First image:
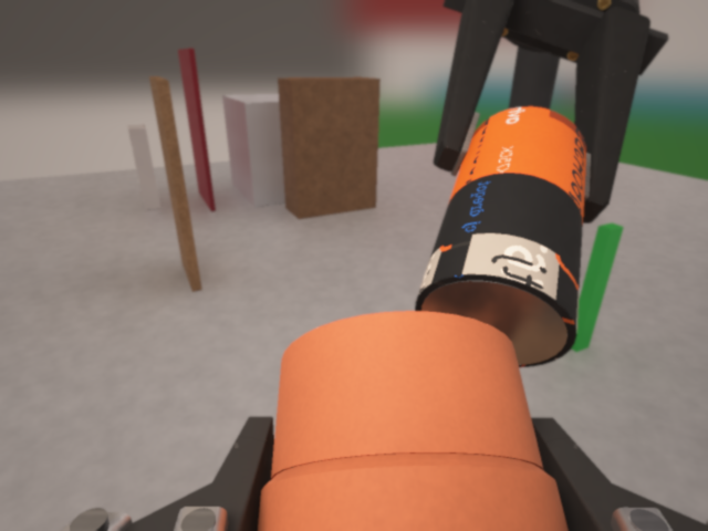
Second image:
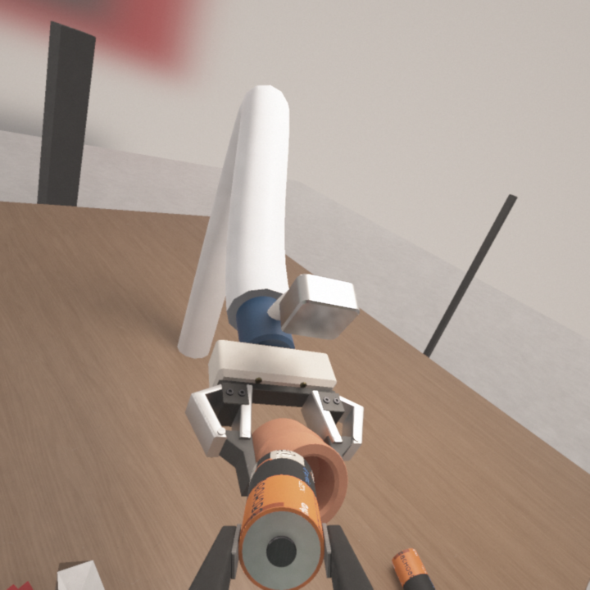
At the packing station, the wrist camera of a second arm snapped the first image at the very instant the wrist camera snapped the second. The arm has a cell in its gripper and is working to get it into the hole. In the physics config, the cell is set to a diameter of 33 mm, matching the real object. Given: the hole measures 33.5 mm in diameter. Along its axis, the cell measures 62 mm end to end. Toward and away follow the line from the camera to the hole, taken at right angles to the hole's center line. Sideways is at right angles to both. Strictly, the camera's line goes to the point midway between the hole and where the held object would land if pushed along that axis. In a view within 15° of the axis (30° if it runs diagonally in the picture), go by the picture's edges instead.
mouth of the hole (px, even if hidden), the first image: (396, 364)
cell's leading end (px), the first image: (489, 326)
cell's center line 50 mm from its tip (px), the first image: (518, 181)
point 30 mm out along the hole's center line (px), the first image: (388, 252)
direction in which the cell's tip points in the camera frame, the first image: [-0.35, 0.73, -0.58]
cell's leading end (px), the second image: (281, 481)
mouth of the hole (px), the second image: (309, 487)
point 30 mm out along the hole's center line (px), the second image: (335, 513)
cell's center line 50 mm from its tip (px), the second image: (281, 534)
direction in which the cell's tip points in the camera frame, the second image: [-0.03, 0.01, 1.00]
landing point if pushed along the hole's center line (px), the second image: (278, 476)
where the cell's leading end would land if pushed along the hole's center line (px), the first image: (495, 352)
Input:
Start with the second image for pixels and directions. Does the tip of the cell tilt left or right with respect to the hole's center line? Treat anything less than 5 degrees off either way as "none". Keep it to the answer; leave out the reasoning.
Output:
right
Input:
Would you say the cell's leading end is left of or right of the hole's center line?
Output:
left
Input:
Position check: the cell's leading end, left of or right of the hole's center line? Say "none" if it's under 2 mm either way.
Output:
left
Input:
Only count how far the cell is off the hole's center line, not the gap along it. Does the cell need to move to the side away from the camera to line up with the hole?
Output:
Yes
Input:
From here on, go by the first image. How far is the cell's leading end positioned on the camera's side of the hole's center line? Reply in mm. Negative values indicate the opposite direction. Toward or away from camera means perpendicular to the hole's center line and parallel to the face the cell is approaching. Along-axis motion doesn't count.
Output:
1.4
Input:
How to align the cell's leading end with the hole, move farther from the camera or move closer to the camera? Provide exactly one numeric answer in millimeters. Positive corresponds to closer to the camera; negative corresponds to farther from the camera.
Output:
-1.4
